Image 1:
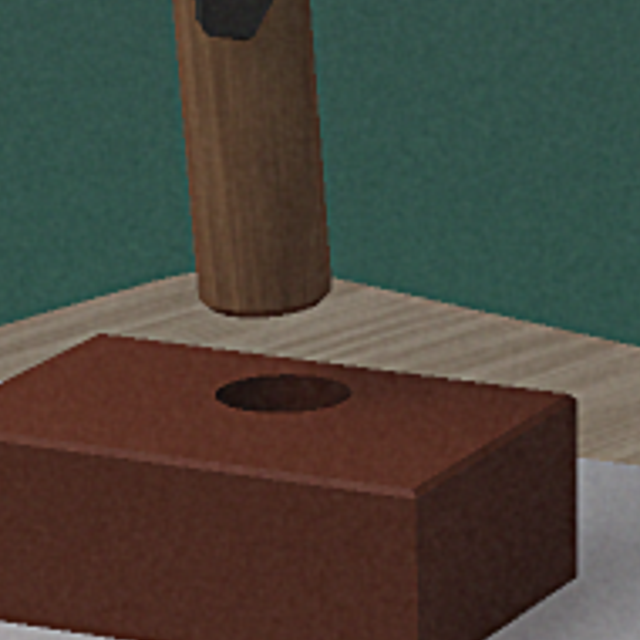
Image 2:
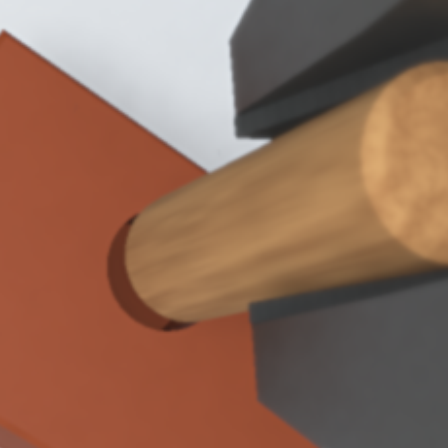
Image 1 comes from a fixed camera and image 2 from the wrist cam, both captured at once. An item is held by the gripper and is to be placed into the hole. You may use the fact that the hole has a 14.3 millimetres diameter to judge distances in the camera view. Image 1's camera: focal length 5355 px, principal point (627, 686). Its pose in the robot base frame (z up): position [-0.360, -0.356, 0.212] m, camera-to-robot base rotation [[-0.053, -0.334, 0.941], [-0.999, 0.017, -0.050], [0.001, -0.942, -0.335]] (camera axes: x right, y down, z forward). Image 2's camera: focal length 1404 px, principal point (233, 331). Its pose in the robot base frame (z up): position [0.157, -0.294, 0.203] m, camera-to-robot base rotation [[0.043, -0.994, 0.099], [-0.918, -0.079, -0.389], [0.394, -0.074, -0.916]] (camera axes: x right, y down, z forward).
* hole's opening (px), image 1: (283, 393)
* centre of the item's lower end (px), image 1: (266, 301)
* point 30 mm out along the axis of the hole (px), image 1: (277, 113)
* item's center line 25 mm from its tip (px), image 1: (246, 67)
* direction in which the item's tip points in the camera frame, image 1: [0.06, 0.93, 0.35]
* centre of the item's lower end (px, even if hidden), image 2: (185, 258)
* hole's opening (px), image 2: (166, 269)
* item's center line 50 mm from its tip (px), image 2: (393, 184)
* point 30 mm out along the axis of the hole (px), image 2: (277, 233)
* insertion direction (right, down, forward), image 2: [-0.39, 0.07, 0.92]
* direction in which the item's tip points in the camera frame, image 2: [-0.34, 0.06, 0.94]
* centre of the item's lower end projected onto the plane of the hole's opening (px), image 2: (153, 268)
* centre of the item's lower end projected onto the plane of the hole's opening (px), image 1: (268, 394)
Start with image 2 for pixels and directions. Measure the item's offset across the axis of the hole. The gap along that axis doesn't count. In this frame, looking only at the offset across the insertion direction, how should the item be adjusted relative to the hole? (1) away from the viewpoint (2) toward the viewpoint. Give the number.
1
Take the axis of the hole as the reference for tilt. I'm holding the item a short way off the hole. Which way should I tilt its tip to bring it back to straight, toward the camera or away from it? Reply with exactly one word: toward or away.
toward
